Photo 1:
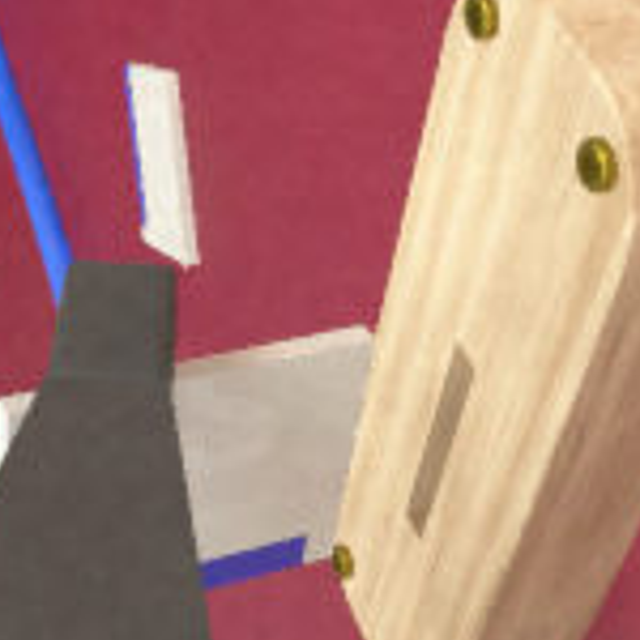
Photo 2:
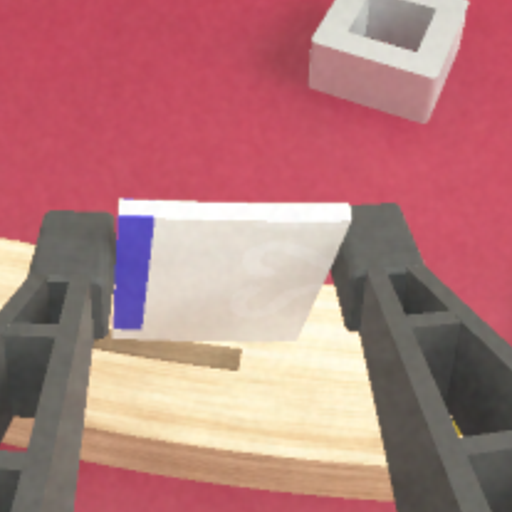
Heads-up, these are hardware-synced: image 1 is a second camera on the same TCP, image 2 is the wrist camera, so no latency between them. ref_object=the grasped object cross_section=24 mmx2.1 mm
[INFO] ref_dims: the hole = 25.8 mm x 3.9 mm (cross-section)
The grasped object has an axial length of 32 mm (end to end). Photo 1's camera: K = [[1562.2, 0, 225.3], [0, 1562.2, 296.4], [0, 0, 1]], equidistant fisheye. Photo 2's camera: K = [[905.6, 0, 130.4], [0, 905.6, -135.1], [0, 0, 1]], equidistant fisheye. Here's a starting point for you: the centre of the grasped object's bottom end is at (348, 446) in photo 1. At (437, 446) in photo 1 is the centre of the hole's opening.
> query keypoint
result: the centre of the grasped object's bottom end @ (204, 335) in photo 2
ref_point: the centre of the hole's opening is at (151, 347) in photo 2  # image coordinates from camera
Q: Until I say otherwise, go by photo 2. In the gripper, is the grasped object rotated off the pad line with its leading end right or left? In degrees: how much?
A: Left, 5°
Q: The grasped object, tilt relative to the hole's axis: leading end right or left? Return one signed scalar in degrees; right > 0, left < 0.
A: -5
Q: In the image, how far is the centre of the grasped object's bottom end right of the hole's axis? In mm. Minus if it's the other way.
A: 7
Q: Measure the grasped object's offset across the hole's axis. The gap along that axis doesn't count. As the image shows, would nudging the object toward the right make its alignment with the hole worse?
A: Yes
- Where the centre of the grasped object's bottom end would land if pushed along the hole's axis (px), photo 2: (204, 375)
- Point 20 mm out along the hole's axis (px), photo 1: (239, 494)
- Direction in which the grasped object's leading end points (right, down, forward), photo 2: [-0.04, 0.80, 0.60]
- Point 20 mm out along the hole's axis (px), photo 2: (145, 273)
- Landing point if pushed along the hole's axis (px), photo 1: (471, 416)
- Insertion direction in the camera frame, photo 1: [0.94, -0.18, 0.30]
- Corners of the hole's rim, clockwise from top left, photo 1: (456, 338), (475, 370), (420, 542), (404, 512)
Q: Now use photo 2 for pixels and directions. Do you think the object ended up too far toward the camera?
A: Yes
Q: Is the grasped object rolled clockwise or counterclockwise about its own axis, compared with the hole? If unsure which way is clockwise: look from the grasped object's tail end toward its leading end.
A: Counterclockwise
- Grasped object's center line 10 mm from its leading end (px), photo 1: (245, 471)
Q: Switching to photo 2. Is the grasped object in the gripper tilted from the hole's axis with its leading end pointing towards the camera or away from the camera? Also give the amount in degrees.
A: Away, 6°
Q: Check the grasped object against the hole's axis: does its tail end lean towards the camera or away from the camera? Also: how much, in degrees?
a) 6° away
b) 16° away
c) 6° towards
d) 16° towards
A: c
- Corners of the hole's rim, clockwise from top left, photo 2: (68, 321), (242, 348), (238, 371), (61, 343)
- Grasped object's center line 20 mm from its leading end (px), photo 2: (222, 265)
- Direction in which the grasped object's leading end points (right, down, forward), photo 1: [0.89, -0.16, 0.43]
